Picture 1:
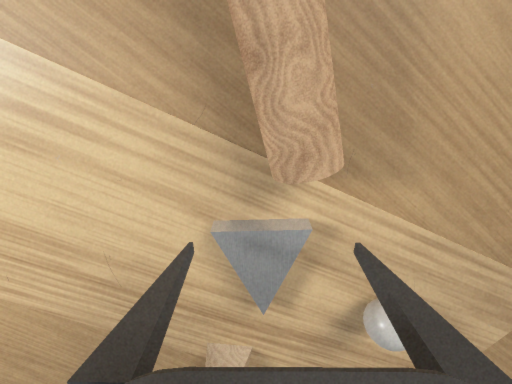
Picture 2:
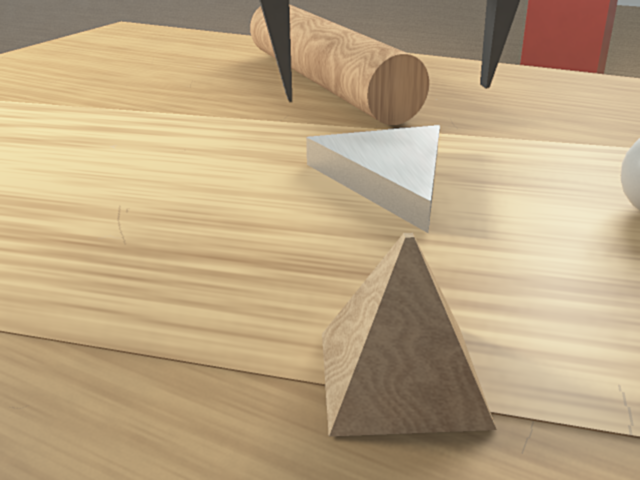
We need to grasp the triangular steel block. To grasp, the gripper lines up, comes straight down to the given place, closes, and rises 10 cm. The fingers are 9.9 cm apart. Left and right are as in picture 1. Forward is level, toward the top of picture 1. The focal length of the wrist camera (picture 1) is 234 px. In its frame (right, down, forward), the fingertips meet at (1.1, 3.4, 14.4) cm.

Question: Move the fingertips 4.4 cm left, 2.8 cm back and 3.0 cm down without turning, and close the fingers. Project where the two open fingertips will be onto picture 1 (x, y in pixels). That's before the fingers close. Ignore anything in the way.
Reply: (151, 251) and (277, 251)

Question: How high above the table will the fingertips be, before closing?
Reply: 0.4 cm

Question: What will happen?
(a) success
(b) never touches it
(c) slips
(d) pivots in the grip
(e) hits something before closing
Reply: e
